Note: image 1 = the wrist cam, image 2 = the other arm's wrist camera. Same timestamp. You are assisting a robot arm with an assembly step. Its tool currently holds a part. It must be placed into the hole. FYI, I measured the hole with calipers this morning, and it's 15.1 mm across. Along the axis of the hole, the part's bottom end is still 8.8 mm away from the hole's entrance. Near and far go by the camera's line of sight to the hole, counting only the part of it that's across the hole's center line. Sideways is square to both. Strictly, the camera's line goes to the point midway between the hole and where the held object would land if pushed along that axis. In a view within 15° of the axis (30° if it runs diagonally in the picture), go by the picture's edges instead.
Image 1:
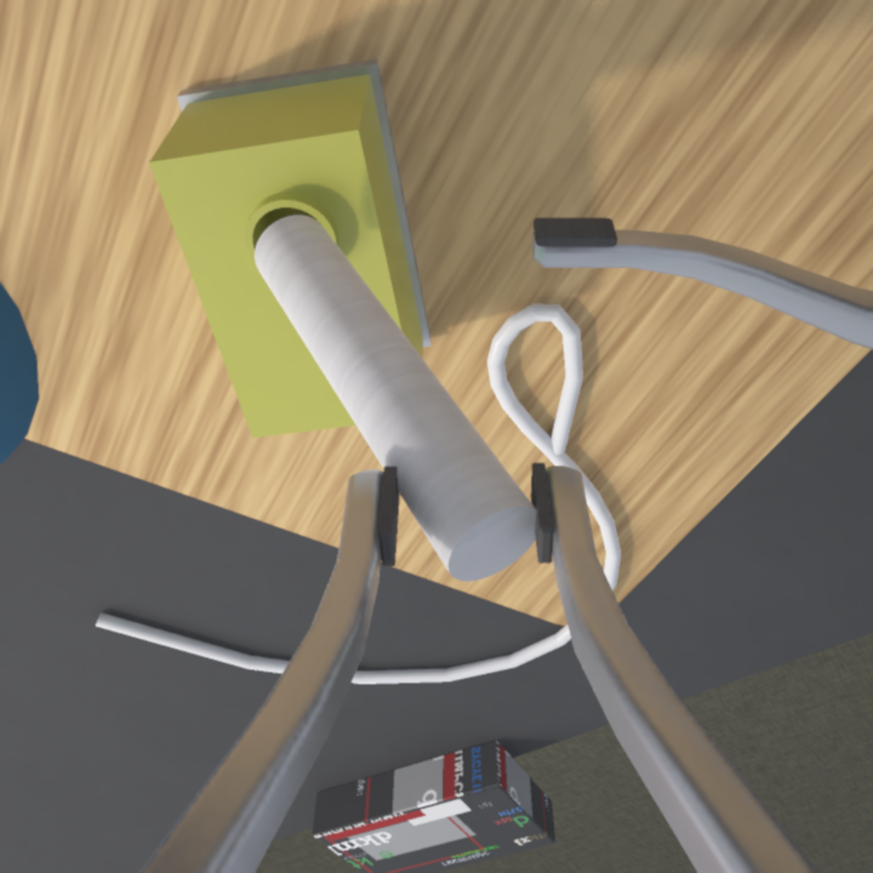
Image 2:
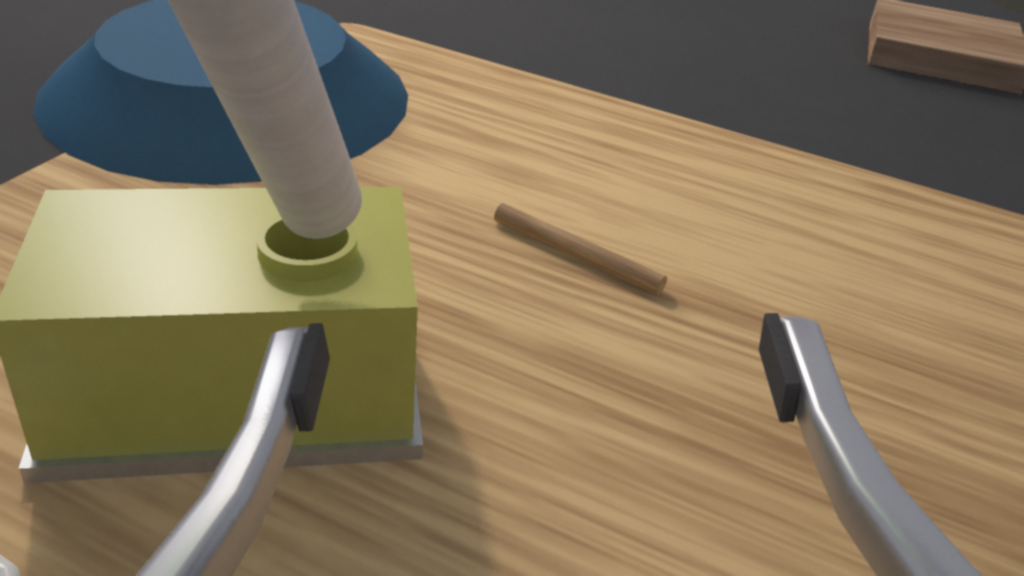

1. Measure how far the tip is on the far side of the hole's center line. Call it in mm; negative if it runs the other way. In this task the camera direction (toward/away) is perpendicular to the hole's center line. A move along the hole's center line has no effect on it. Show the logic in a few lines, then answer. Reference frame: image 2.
Image 2: tip at [320, 201], hole at [307, 236]
Image 1: tip at [292, 250], hole at [290, 242]
Let g be the gap along the axis, d the offset away from image 2's camera, and s the offset to the right in image 2
s ≈ 2.7 mm
In image 2 it looks 6.0 mm out along the axis: 0.83 g + 0.55 d = 6.0
In image 1 it looks 0.6 mm across the axis (right is positive): -0.86 d - 0.51 s = 0.6
Solving: g = 8.8 mm, d = -2.3 mm
Answer: -2.3

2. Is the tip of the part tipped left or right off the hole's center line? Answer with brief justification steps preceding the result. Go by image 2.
Tip at [320, 201]
30 mm back along its center line: [275, 98]
If it were straight, that would be at [314, 39]
The difference has a component of 40.7 px left
At about 6.69 px/mm, that's 40.7 / 6.69 = 6.1 mm
Its rear end leans asin(6.1 / 30) = 12° that way, so its tip points right
Answer: right

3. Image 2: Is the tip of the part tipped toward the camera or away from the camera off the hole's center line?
away
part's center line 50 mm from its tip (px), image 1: [409, 420]
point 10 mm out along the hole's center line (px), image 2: [304, 189]
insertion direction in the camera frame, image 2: [-0.09, 0.80, 0.59]
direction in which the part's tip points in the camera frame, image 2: [0.04, 0.43, 0.90]
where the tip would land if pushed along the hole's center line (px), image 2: [322, 243]
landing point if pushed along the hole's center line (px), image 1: [298, 228]
